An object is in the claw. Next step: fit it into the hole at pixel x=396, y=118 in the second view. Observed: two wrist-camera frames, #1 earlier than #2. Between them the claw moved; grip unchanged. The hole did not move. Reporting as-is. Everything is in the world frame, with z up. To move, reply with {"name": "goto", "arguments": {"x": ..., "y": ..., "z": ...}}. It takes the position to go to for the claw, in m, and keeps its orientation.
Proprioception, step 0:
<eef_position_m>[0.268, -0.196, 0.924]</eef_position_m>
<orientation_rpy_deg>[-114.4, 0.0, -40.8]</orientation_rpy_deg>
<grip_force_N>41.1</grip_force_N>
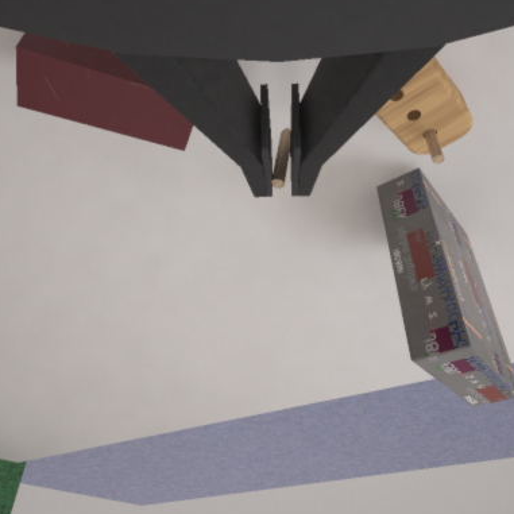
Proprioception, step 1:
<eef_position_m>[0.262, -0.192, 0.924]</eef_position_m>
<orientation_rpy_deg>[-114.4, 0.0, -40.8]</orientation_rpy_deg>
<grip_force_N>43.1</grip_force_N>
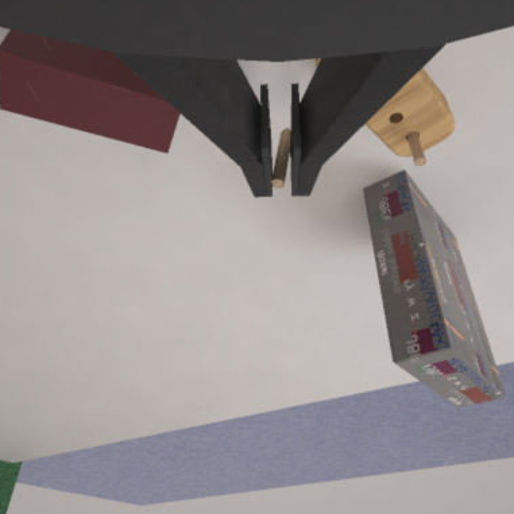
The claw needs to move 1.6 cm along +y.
{"name": "goto", "arguments": {"x": 0.262, "y": -0.176, "z": 0.924}}
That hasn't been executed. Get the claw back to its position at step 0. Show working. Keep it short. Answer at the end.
Now at [0.262, -0.192, 0.924]
Move by [0.006, -0.004, 0.000]
x: 0.262 + 0.006 = 0.268
y: -0.192 - 0.004 = -0.196
z: 0.924 + 0.000 = 0.924
So: {"name": "goto", "arguments": {"x": 0.268, "y": -0.196, "z": 0.924}}
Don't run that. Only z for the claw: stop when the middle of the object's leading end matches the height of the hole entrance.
{"name": "goto", "arguments": {"x": 0.262, "y": -0.192, "z": 0.916}}
